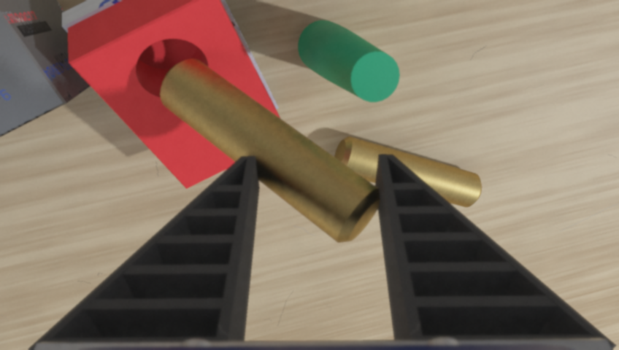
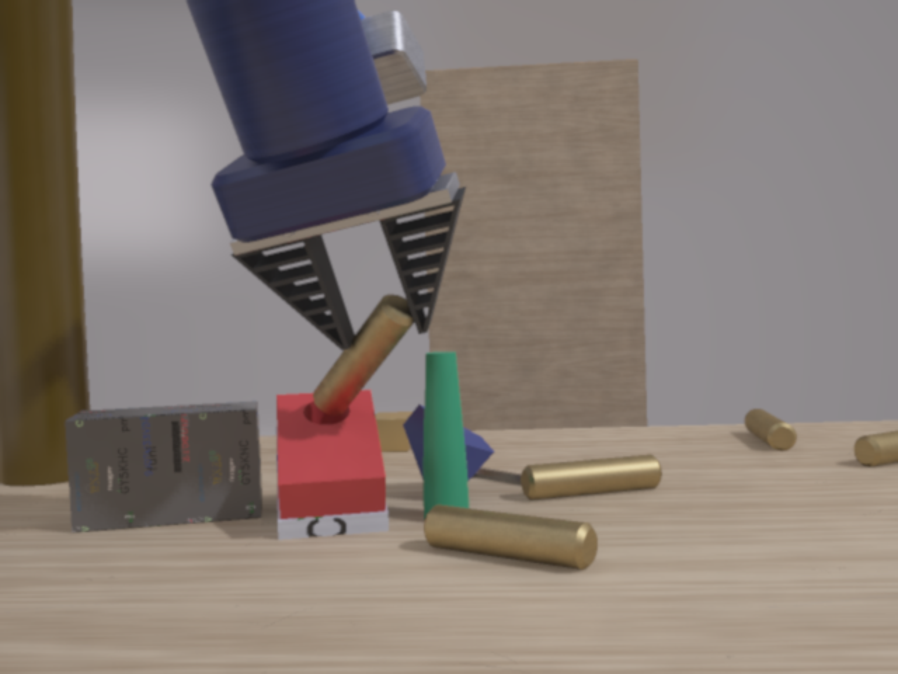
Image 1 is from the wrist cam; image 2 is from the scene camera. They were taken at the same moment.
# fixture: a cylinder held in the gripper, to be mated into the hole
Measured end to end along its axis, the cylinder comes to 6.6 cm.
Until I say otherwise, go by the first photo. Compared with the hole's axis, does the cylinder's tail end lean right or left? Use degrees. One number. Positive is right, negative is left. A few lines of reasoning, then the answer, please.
Tip at [179, 81]
50 mm back along its center line: [312, 181]
If it were straight, that would be at [217, 215]
The difference has a component of 105.7 px right
At about 4.28 px/mm, that's 105.7 / 4.28 = 24.7 mm
Its tail end leans asin(24.7 / 50) = 30° that way, so its tip points left
=> 30
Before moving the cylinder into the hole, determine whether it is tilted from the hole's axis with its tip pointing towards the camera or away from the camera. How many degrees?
Towards, 9°
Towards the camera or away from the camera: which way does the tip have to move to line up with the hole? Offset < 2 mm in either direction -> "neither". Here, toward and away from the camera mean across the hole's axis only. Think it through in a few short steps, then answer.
The first photo: tip at [179, 81], hole at [173, 70]
The second photo: tip at [328, 402], hole at [326, 411]
Let g be the gap along the axis, d the offset away from the first photo's camera, and s the offset to the right in the first photo
s ≈ 0.8 mm
In the first photo it looks 3.3 mm out along the axis: 0.57 g + 0.82 d = 3.3
In the second photo it looks 3.6 mm out along the axis: 0.82 g - 0.56 d - 0.14 s = 3.6
Solving: g = 4.9 mm, d = 0.6 mm
=> neither
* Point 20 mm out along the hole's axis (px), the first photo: [185, 113]
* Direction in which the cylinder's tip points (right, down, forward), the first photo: [-0.76, -0.57, 0.33]
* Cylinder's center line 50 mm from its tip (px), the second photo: [381, 332]
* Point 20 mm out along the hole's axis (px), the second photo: [325, 373]
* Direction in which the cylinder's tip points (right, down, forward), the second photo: [-0.52, 0.62, 0.59]
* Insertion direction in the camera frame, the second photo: [-0.05, 0.86, 0.51]
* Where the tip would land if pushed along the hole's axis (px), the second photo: [328, 412]
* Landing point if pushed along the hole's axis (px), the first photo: [176, 71]
